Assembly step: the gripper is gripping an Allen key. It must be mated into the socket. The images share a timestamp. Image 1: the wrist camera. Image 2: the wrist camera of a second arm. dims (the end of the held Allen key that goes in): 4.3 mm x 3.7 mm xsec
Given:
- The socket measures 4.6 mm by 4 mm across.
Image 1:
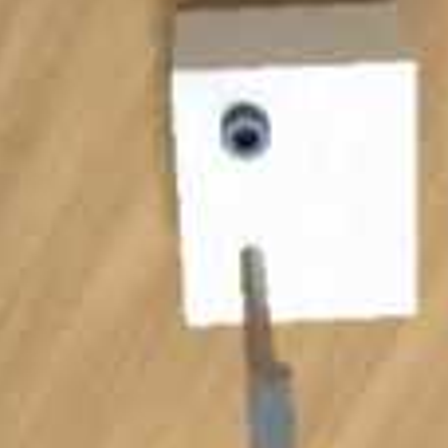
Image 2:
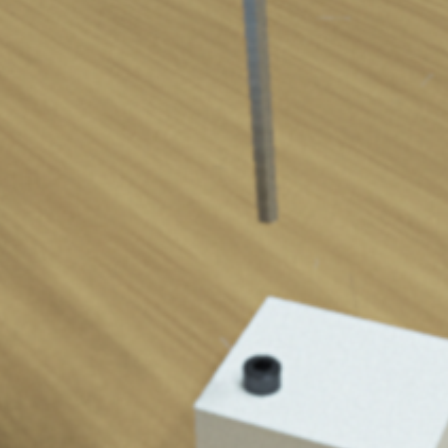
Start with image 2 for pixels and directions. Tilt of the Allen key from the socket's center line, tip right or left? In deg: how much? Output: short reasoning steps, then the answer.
Tip at [267, 219]
30 mm back along its center line: [258, 64]
If it were straight, that would be at [268, 67]
The difference has a component of 10.3 px left
At about 5.91 px/mm, that's 10.3 / 5.91 = 1.7 mm
Its rear end leans asin(1.7 / 30) = 3° that way, so its tip points right
So: Right, 3°
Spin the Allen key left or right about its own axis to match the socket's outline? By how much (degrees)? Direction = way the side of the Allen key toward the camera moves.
Unclear from this view: somewhere between 4° left and 31° right. I'd look again from closer, or from another side.
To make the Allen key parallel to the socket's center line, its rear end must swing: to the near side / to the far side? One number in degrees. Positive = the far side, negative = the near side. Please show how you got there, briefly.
If it were straight, the Allen key would be seen about 57° from end-on
It's seen about 60° from end-on
Its rear end leans 60 - 57 = 3° to the far side, so its tip points to the near side
So: -3
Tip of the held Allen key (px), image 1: [251, 255]
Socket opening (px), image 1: [246, 139]
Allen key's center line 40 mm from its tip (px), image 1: [263, 409]
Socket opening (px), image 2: [262, 364]
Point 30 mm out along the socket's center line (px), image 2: [262, 241]
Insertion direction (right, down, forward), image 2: [0.02, 0.74, 0.67]
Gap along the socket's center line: 35.1 mm
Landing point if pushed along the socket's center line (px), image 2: [267, 365]
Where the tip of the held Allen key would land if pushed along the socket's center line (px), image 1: [247, 145]
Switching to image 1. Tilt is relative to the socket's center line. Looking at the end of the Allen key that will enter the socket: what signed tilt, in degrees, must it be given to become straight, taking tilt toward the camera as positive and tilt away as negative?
4°
